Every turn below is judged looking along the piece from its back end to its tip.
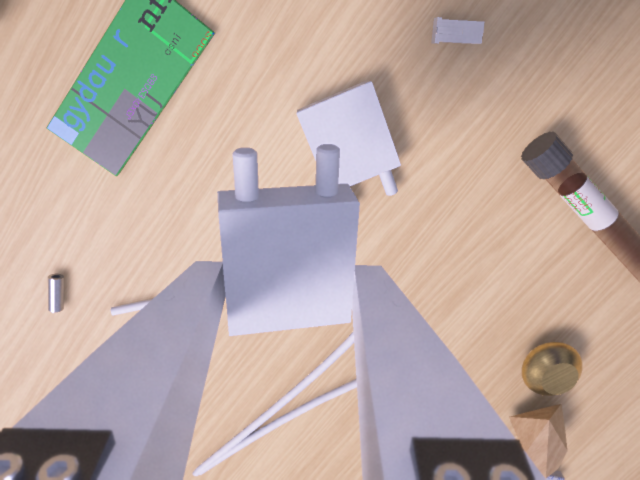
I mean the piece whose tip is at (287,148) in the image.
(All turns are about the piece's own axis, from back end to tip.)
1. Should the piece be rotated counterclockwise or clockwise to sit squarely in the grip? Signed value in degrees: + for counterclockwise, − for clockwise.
+12
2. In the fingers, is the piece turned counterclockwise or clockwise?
clockwise
